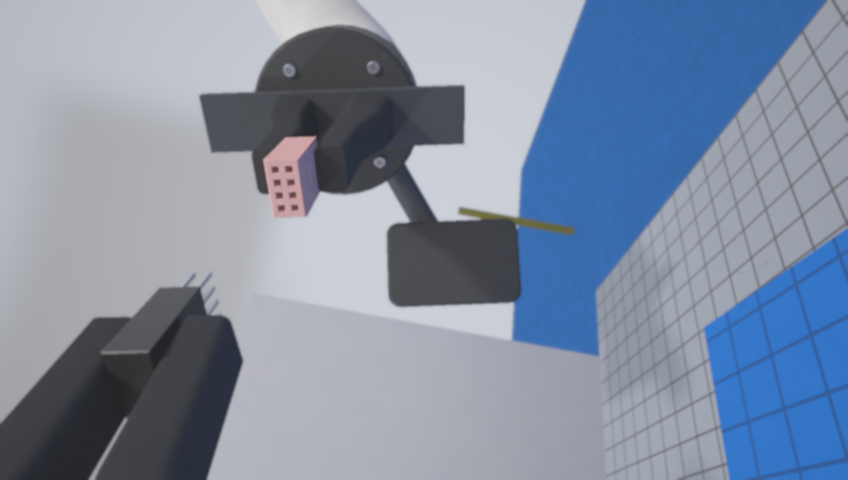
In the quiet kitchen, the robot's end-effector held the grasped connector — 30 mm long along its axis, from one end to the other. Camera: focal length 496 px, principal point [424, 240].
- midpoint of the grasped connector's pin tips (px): [206, 294]
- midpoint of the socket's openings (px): [285, 189]
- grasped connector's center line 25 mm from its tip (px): [150, 369]
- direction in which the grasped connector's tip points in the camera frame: [0.00, -0.43, 0.90]
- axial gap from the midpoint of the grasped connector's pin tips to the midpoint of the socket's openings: 27.1 mm
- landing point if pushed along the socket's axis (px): [245, 241]
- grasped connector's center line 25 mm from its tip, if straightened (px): [150, 369]
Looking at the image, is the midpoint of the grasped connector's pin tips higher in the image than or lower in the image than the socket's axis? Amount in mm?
lower, 14.8 mm
